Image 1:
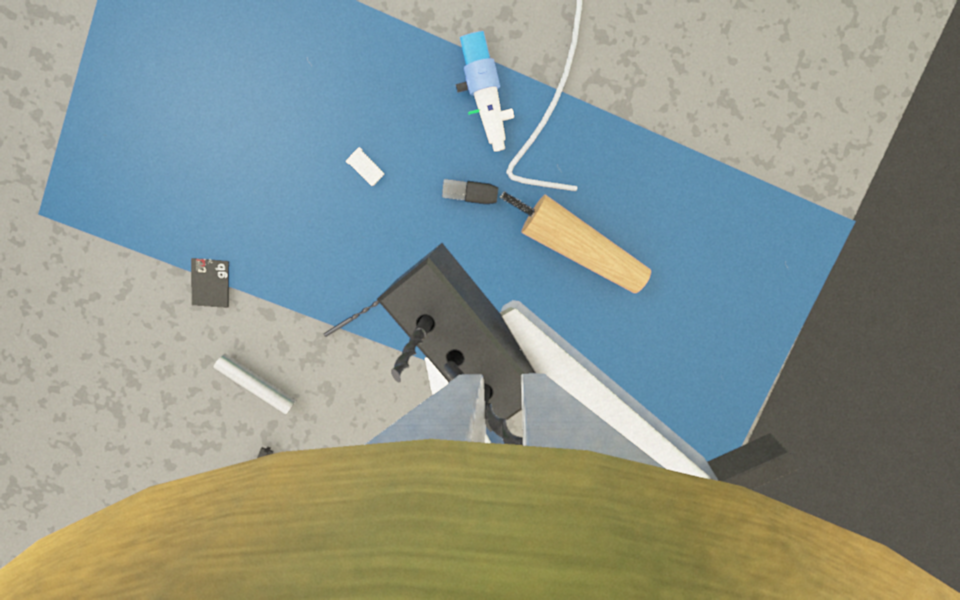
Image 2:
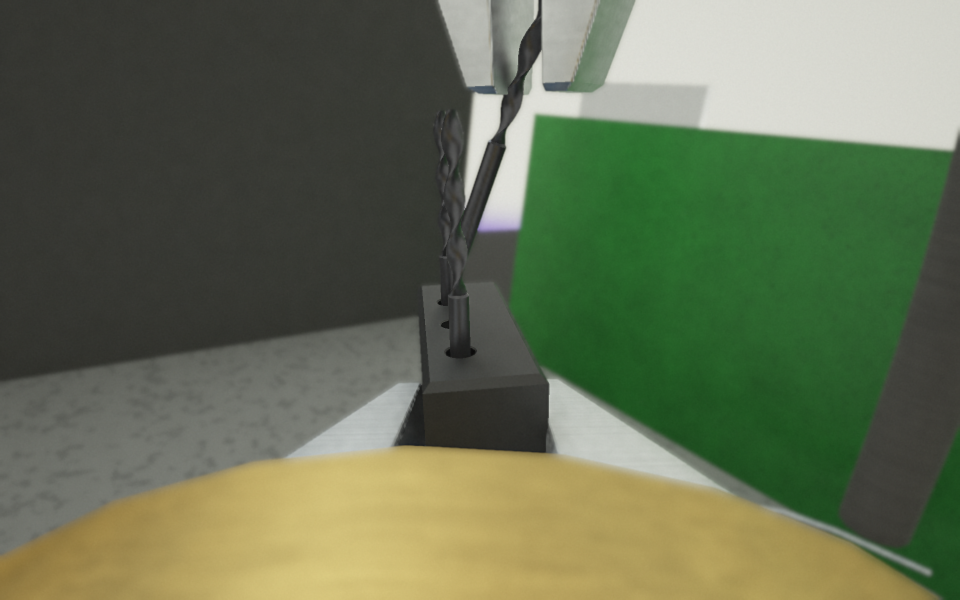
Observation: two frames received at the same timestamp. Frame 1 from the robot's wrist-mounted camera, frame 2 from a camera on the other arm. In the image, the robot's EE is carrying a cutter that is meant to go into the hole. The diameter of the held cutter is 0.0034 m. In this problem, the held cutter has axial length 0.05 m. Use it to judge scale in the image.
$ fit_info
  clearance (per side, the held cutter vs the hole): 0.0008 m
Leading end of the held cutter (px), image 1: (449, 367)
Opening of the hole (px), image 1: (455, 358)
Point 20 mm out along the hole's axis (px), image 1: (445, 387)
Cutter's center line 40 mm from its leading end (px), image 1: (503, 430)
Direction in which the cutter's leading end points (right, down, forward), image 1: [-0.30, -0.17, 0.94]
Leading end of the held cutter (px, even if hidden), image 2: (456, 261)
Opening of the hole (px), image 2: (454, 323)
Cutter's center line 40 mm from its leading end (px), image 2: (537, 27)
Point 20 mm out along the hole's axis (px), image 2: (449, 216)
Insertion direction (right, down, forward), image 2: [0.02, 0.95, 0.33]
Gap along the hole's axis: 0.011 m
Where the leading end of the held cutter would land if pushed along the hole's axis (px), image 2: (459, 320)
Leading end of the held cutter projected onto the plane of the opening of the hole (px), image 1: (454, 352)
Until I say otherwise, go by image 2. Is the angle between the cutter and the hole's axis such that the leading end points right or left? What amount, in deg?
Left, 19°
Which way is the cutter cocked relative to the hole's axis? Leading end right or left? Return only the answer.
Left
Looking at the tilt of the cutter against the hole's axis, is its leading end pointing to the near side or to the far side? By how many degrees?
Far side, 10°
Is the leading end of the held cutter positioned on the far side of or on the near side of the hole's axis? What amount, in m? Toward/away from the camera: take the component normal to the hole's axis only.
Far side, 0.001 m
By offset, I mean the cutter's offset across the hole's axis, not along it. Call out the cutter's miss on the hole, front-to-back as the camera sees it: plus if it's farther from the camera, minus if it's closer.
+1 mm
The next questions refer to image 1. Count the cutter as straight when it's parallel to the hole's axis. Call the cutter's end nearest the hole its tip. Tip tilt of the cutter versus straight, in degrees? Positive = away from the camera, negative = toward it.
+10°
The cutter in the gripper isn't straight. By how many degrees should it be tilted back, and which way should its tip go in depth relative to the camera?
10°, tip toward the camera
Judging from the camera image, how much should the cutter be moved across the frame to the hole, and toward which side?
1 mm toward the right
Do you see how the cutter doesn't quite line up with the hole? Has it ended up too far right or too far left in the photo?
It's ended up too far left.
